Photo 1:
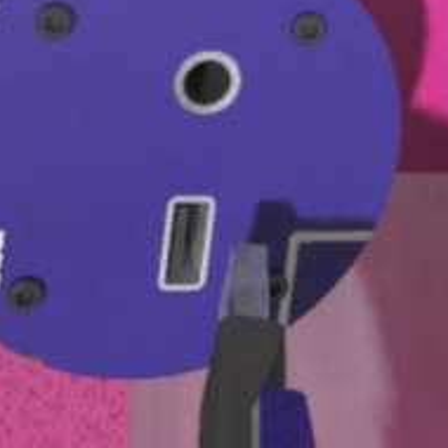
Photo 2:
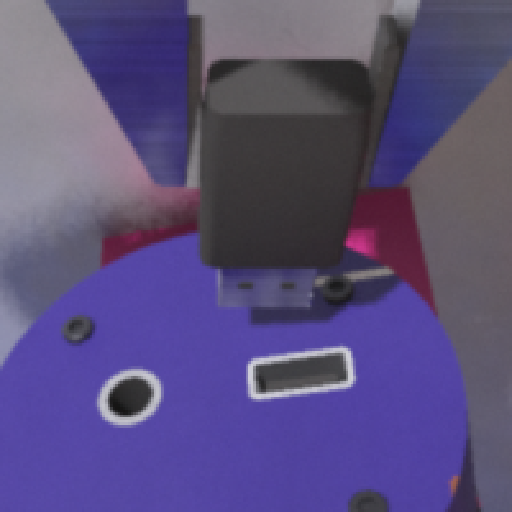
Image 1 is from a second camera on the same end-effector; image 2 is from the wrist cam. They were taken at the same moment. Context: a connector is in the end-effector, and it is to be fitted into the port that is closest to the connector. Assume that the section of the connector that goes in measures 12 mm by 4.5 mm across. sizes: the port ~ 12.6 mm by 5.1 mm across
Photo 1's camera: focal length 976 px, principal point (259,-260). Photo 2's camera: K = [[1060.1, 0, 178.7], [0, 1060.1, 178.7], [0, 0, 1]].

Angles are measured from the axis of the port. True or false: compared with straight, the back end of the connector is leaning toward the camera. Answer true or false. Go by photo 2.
true
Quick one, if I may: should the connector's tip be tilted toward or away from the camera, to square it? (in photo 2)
Toward
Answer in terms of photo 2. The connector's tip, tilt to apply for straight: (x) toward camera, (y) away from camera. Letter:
x
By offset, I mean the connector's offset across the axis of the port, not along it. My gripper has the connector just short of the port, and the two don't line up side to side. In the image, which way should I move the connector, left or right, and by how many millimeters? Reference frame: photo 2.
Right, 1.9 mm
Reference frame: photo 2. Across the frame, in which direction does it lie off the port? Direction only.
left
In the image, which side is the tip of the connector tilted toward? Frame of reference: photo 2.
Left
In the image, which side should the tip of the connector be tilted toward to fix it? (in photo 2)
Right
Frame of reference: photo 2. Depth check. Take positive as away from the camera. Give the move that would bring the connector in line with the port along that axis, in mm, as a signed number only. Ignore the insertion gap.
-5.9
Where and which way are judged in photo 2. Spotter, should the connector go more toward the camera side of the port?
Yes
